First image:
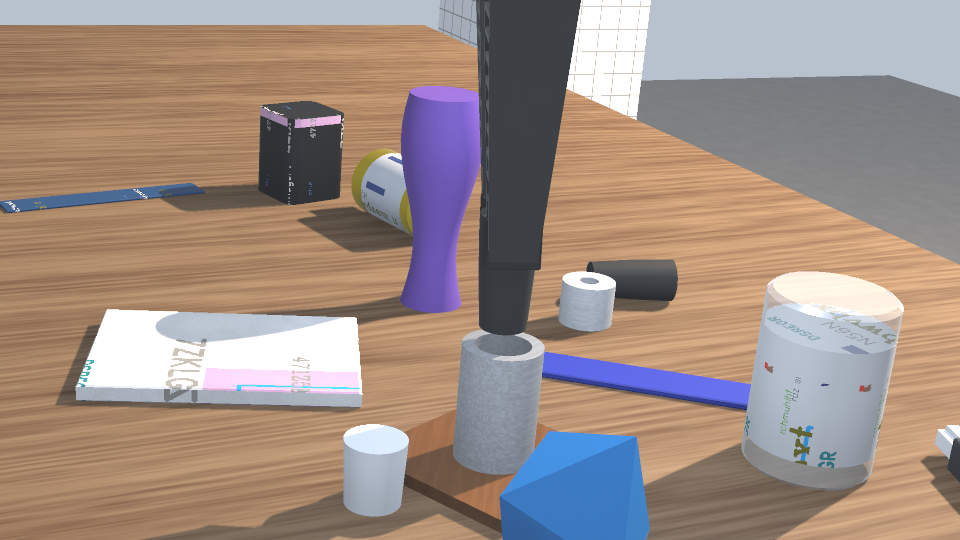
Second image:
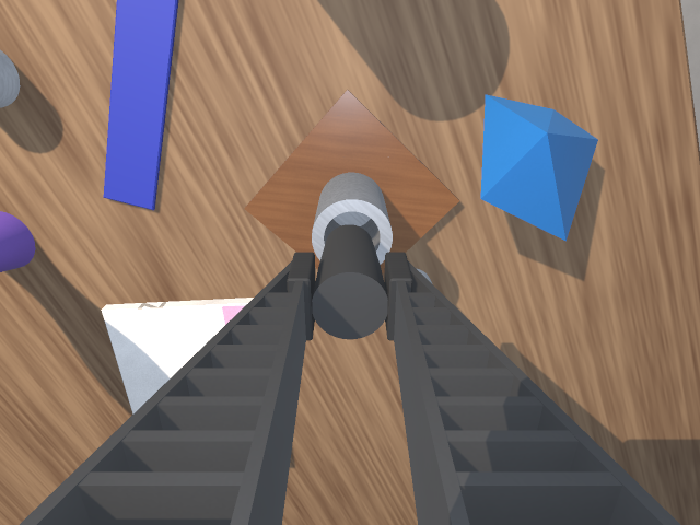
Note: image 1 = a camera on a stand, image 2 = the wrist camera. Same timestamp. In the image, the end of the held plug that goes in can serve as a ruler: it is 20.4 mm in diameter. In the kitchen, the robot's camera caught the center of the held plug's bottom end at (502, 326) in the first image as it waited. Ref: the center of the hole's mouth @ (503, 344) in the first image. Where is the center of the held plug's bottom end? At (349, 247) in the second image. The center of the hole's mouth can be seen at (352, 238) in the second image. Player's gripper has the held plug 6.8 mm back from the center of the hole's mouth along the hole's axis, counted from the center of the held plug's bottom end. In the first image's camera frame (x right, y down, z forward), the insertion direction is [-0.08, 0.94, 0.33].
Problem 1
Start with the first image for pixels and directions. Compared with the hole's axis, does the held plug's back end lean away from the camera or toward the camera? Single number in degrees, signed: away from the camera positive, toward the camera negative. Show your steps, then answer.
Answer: If it were straight, the held plug would be seen about 68° from end-on
It's seen about 68° from end-on
Its back end leans 68 - 68 = 0°
Answer: 0
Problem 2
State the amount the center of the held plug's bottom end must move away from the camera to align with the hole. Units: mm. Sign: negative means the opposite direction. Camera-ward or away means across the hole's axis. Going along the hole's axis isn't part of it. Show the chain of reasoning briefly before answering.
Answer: The first image: tip at (502, 326), hole at (503, 344)
The second image: tip at (349, 247), hole at (352, 238)
Let g be the gap along the axis, d the offset away from the first image's camera, and s the offset to the right in the first image
s ≈ -0.8 mm
In the first image it looks 6.7 mm out along the axis: 0.92 g + 0.38 d = 6.7
In the second image it looks -1.1 mm across the axis (right is positive): -0.99 d + 0.12 s = -1.1
Solving: g = 6.9 mm, d = 1.0 mm
Answer: -1.0
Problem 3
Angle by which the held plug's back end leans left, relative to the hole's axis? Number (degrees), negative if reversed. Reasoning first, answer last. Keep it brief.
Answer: Tip at (502, 326)
20 mm back along its center line: (506, 274)
If it were straight, that would be at (507, 274)
The difference has a component of 1.3 px left
At about 2.77 px/mm, that's 1.3 / 2.77 = 0.5 mm
Its back end leans asin(0.5 / 20) = 1° that way, so its tip points right
Answer: 1
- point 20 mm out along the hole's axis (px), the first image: (508, 293)
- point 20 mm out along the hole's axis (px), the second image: (352, 259)
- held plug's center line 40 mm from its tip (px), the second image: (350, 301)
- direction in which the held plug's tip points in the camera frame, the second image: [-0.01, -0.42, 0.91]
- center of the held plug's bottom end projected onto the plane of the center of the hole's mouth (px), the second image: (349, 240)
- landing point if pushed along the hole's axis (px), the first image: (501, 343)
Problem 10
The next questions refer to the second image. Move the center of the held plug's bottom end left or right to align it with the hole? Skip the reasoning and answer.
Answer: right
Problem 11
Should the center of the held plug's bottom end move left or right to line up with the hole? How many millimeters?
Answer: right, 1.1 mm
